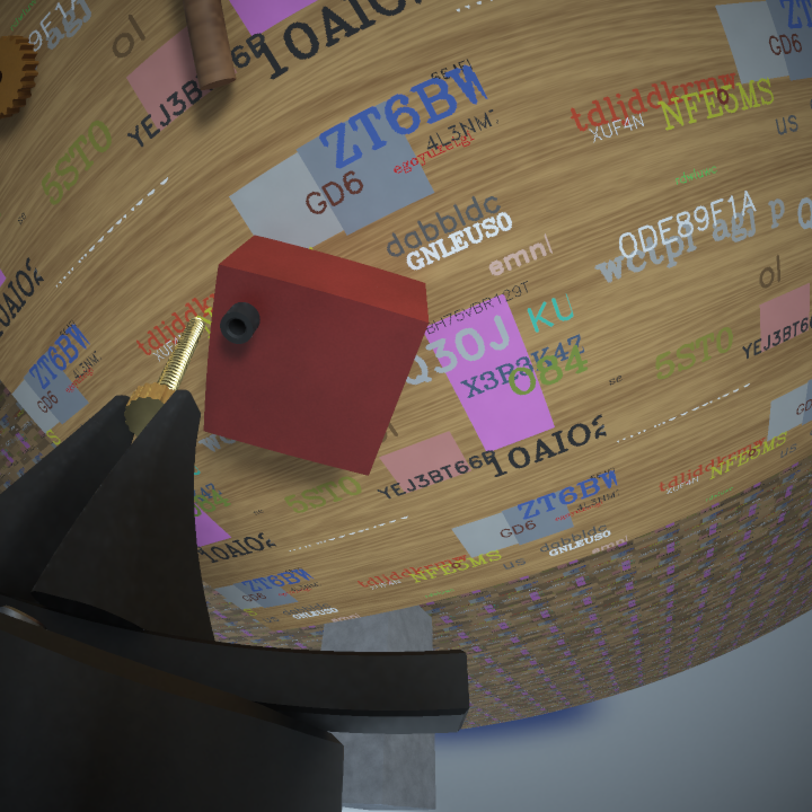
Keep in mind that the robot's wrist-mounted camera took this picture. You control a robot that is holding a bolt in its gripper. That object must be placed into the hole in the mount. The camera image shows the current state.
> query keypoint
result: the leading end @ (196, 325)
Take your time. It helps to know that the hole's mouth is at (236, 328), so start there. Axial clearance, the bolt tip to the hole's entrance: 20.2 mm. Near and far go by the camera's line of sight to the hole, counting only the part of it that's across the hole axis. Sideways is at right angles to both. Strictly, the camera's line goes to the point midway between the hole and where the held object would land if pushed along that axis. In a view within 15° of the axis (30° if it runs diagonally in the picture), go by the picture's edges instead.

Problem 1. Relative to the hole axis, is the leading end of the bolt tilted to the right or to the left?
left

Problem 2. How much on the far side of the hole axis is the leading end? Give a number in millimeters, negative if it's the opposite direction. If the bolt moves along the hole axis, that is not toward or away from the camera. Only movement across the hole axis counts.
-6

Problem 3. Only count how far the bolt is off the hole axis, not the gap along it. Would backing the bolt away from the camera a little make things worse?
No

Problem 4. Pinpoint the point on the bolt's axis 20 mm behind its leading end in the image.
(176, 366)

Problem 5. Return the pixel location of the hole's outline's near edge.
(241, 322)

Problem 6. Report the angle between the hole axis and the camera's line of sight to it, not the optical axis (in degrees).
33

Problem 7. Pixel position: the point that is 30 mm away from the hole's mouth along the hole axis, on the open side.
(198, 380)

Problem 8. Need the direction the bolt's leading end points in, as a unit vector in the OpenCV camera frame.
[-0.15, -0.61, 0.78]

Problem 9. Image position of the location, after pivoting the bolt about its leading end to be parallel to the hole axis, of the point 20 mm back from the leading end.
(163, 364)

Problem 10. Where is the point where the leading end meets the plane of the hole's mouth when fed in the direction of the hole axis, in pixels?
(223, 295)
